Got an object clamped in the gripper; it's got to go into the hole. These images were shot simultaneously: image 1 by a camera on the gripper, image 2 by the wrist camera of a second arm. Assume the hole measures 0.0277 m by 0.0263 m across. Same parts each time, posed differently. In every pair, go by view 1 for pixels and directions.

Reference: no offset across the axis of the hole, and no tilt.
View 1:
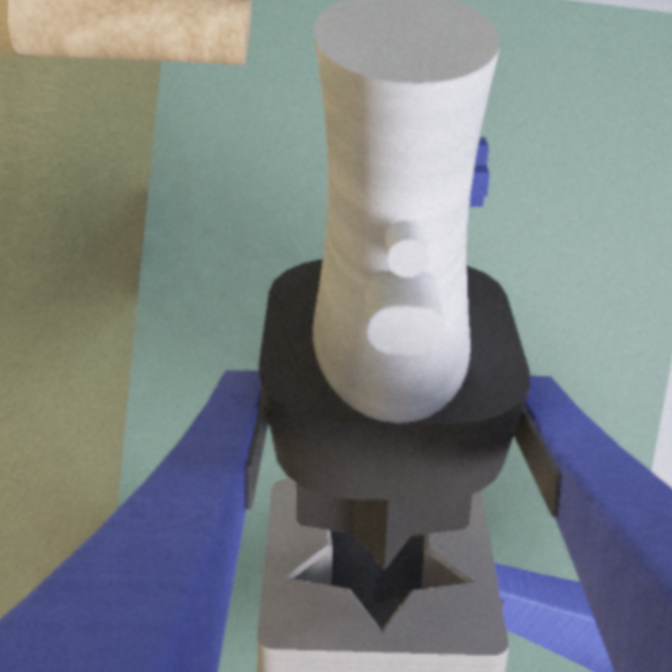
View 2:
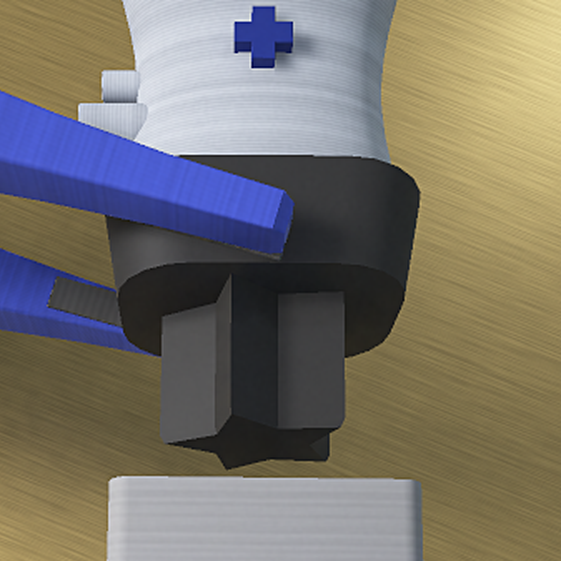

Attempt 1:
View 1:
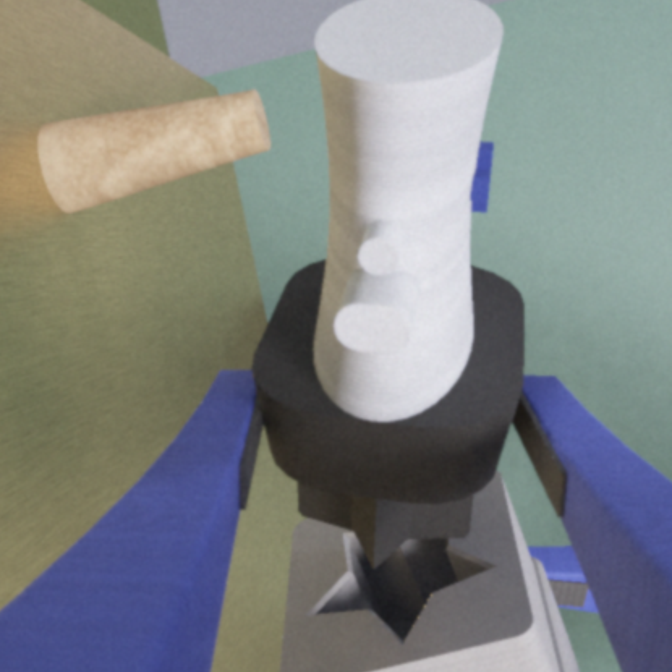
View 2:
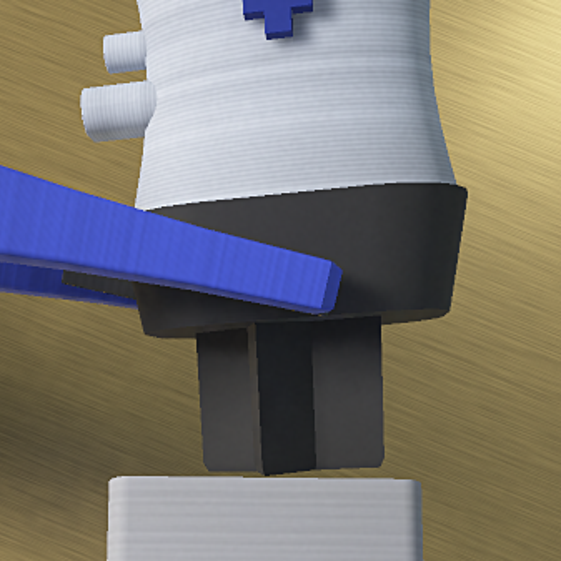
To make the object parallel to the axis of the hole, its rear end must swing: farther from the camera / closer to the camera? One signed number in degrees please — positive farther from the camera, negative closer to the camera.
9
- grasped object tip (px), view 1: (385, 509)
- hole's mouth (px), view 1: (398, 569)
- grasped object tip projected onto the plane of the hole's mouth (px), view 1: (399, 543)
